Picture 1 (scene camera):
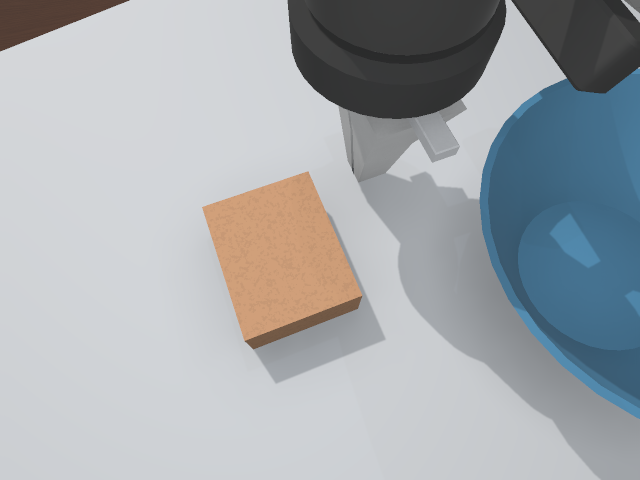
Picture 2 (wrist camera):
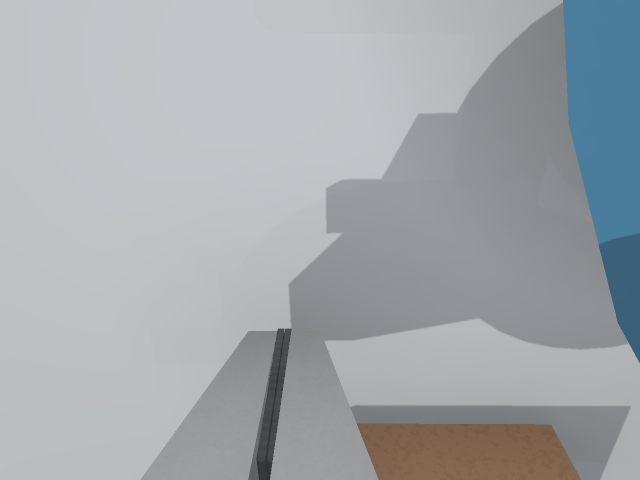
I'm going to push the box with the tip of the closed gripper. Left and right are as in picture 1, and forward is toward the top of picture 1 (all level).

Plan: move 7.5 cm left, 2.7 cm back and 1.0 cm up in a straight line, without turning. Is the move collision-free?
No.
